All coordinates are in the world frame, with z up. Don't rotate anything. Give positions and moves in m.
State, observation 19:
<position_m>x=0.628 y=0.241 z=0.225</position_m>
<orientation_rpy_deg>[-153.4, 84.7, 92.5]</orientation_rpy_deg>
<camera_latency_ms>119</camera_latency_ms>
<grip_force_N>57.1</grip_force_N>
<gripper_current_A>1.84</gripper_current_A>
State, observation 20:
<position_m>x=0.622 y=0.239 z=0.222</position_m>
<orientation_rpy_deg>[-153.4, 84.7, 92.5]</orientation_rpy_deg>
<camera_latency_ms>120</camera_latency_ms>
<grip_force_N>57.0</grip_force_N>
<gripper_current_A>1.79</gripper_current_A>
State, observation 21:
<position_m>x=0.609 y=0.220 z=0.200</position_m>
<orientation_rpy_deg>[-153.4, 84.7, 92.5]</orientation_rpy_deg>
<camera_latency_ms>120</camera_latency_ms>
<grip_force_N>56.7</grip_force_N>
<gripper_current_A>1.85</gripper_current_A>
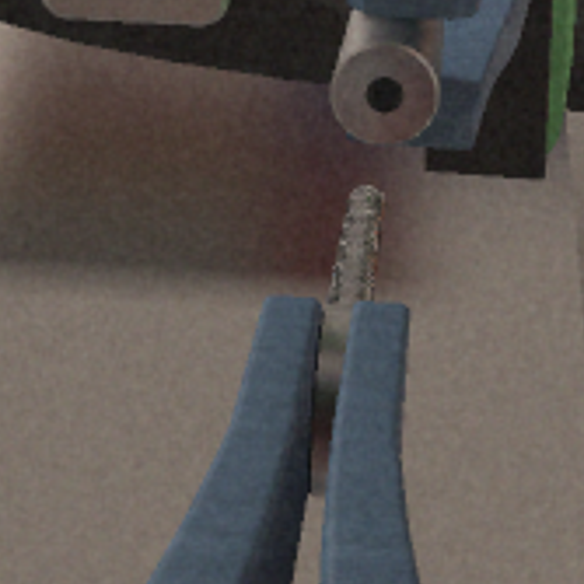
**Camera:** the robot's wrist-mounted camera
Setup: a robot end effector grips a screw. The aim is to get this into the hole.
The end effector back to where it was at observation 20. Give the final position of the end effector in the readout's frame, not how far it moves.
x=0.622 y=0.239 z=0.222
